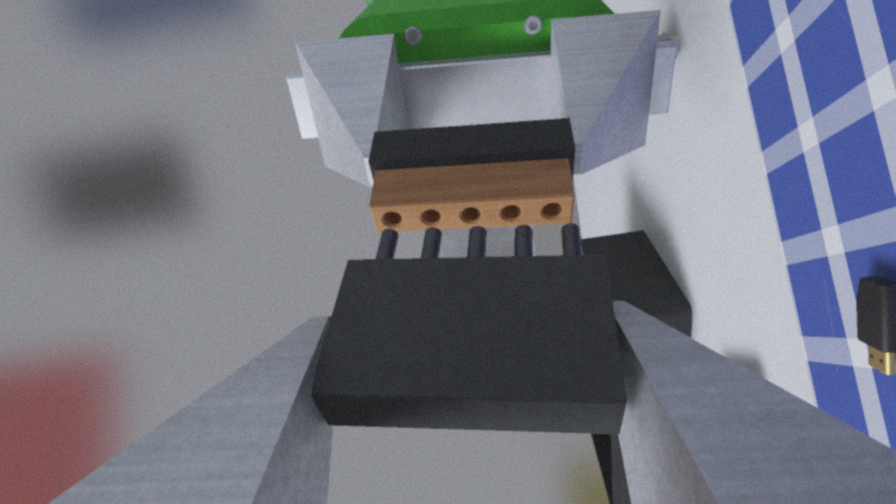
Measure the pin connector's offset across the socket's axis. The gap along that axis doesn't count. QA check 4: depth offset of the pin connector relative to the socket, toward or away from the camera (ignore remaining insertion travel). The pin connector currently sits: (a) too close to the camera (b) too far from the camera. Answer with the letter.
a

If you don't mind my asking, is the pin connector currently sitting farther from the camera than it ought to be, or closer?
closer

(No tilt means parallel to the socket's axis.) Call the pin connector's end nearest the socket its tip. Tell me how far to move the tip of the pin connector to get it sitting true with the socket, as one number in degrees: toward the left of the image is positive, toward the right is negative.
3.1°

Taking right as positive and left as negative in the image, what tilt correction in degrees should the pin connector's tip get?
-3.1°

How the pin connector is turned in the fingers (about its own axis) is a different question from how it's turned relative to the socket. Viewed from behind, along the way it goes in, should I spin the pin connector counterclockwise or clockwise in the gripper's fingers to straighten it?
clockwise

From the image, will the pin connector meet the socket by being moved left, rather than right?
Yes

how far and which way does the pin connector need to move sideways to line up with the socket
1.3 mm left

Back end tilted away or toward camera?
toward

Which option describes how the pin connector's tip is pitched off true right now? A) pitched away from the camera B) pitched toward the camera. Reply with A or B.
A
